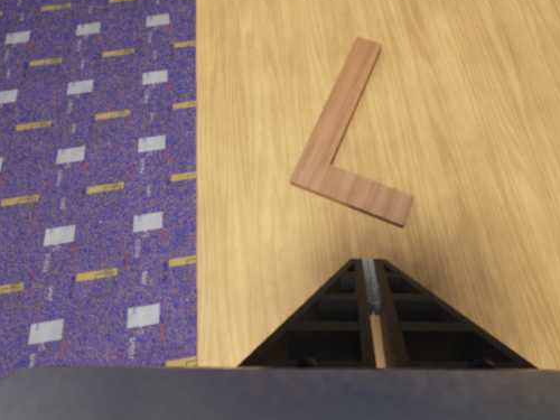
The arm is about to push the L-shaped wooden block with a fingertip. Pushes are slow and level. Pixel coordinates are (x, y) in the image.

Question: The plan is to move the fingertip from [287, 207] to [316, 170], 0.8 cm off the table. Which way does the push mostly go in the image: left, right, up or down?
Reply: up

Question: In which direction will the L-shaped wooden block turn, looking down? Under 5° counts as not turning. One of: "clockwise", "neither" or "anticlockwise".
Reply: neither
